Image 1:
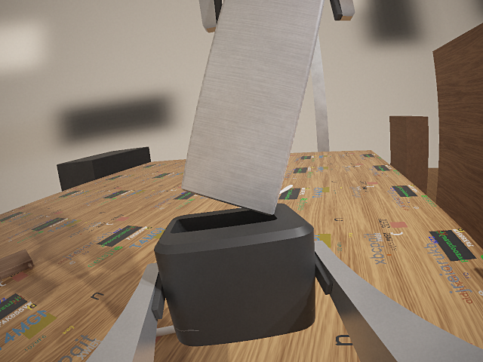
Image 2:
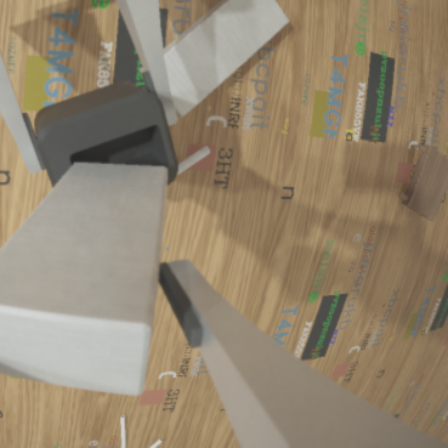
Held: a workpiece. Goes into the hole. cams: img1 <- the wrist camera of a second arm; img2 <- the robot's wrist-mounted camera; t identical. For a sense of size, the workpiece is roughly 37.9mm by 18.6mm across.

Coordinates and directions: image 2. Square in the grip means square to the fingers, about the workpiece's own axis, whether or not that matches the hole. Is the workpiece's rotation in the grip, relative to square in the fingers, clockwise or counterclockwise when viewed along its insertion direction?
Clockwise
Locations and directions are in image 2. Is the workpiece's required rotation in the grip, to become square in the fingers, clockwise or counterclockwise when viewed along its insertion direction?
Counterclockwise
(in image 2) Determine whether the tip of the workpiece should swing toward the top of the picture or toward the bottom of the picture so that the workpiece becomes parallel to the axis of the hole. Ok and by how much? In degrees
1° up
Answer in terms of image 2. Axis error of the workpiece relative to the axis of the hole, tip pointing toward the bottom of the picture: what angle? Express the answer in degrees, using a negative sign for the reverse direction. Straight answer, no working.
+1
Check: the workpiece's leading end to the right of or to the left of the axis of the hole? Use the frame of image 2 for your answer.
left
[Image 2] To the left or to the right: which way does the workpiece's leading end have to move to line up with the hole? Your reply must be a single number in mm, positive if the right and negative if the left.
+2
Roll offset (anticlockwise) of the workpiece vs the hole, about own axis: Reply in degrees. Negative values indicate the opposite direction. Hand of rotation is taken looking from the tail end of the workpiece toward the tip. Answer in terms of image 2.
-17
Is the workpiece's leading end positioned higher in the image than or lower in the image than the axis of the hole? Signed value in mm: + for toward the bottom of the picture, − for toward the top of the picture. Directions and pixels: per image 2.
+8
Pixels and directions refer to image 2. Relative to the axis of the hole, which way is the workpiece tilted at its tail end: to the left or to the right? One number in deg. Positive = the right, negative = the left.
-20
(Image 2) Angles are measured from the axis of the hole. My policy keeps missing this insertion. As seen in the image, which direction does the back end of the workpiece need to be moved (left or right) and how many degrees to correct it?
Right, 20 degrees
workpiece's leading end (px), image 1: [230, 197]
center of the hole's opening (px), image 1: [223, 219]
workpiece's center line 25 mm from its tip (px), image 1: [244, 138]
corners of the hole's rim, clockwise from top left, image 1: [177, 219], [268, 207], [278, 219], [169, 233]
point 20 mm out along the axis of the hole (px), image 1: [216, 169]
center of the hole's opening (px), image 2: [120, 161]
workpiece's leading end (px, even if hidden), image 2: [119, 186]
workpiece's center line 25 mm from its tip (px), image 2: [110, 208]
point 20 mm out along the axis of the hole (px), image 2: [132, 177]
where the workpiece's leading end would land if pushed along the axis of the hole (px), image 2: [116, 180]
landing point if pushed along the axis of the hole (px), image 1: [232, 214]
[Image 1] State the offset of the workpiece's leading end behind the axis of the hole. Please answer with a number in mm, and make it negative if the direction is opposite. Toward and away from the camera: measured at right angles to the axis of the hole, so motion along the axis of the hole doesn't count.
+7
